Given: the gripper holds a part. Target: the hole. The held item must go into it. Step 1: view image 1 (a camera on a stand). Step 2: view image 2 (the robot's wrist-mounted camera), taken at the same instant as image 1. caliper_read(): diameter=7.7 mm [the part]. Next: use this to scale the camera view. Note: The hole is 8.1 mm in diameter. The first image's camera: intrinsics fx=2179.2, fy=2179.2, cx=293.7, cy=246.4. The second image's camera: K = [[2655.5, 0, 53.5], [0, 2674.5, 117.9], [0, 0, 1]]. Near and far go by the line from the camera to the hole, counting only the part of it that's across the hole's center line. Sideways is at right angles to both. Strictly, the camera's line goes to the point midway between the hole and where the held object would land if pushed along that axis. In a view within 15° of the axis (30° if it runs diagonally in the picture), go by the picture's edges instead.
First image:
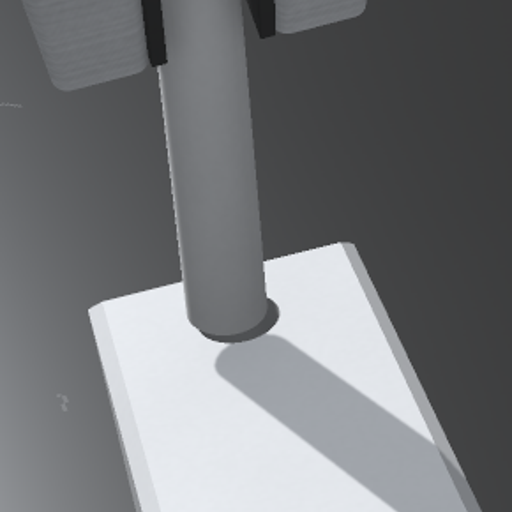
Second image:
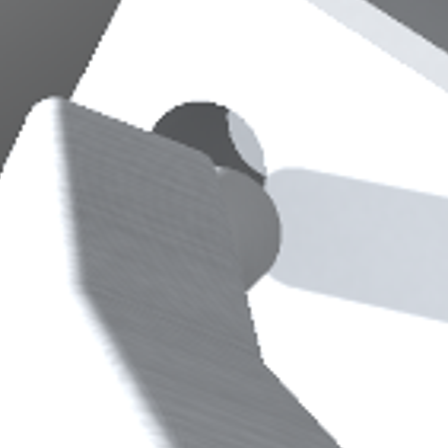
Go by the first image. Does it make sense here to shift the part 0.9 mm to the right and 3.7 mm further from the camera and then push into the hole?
Not yet. Tilt the part's rear end 4.2° to the left and 4.6° further from the camera, pivoting on its tip. Then make that move, and slide it straight in.
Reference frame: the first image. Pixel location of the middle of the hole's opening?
(238, 318)
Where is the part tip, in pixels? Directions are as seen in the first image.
(226, 309)
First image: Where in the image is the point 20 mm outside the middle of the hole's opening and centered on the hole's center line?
(204, 142)
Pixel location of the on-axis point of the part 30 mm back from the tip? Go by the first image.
(199, 39)
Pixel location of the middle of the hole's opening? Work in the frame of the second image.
(204, 165)
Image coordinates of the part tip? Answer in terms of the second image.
(219, 229)
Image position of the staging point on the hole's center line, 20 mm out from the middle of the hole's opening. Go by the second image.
(63, 244)
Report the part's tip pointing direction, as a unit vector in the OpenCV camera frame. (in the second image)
[0.34, -0.19, 0.92]
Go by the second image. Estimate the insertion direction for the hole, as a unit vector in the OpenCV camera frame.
[0.44, -0.20, 0.88]
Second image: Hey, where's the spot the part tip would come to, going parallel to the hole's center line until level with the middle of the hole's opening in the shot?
(243, 215)
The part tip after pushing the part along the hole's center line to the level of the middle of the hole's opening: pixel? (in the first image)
(233, 341)
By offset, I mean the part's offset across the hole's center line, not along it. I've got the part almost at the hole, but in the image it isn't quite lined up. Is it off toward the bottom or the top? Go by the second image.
bottom
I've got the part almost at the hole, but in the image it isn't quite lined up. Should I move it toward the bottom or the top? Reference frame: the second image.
top
